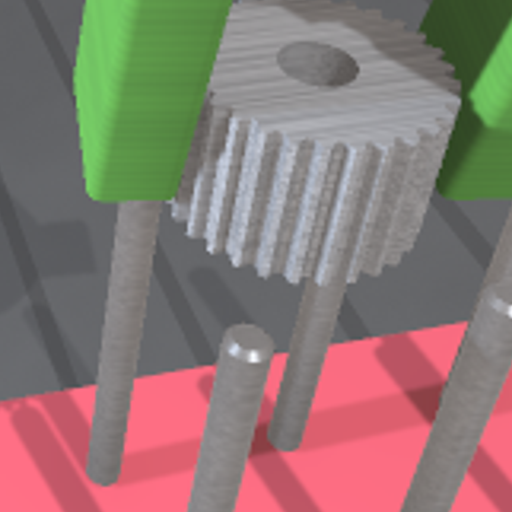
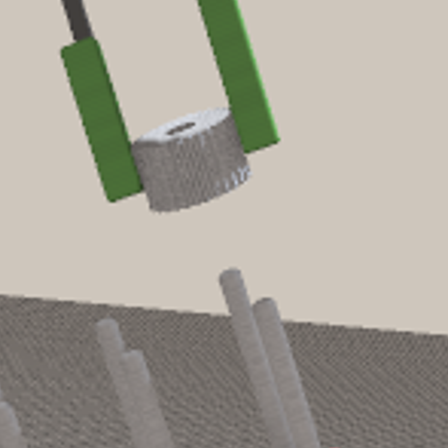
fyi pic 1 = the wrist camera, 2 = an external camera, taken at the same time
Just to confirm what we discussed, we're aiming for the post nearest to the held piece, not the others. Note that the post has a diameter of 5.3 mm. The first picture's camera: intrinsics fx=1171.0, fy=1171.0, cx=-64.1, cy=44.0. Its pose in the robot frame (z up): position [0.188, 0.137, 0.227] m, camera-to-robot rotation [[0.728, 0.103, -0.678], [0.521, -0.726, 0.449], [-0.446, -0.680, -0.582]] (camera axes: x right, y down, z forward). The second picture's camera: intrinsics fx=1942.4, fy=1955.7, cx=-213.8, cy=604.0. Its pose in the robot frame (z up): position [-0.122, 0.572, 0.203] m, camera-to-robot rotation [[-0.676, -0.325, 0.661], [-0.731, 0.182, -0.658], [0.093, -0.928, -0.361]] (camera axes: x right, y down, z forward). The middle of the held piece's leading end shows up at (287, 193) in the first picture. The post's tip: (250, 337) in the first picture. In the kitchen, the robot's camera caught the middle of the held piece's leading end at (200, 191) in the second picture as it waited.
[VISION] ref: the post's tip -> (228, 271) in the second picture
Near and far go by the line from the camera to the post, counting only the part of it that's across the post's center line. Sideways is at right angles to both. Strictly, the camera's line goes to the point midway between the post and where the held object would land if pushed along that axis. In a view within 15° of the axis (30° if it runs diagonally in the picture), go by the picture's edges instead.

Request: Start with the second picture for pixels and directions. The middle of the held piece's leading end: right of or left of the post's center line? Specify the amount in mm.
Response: 0.4 mm left
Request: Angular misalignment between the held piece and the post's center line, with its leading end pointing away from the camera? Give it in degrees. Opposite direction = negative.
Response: 0
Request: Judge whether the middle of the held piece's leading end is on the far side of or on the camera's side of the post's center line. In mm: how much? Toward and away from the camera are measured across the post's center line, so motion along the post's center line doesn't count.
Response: 0.1 mm to the far side
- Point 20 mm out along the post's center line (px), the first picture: (283, 193)
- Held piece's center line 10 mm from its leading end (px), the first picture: (306, 109)
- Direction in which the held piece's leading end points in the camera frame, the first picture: [0.00, 0.82, 0.57]
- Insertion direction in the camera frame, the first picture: [-0.01, 0.82, 0.57]
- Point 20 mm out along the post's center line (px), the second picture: (202, 191)
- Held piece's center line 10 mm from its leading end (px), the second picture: (187, 149)
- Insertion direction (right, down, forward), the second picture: [0.38, 0.86, 0.35]
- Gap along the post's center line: 20.1 mm
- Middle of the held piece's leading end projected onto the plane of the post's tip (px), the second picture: (226, 272)
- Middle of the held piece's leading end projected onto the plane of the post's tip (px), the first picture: (254, 338)
